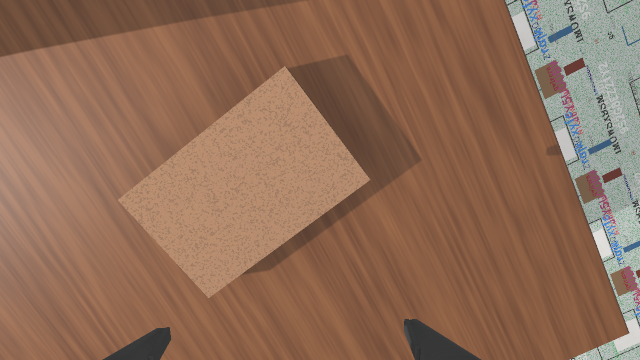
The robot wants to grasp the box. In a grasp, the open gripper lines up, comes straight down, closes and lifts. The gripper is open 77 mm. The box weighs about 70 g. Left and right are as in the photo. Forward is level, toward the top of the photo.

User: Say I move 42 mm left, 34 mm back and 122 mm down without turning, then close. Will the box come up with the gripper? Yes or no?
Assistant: No

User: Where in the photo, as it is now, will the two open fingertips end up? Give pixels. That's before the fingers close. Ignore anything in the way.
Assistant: (175, 266) and (294, 262)

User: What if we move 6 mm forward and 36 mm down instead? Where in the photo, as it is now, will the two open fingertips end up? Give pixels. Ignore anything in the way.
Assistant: (199, 266) and (384, 260)
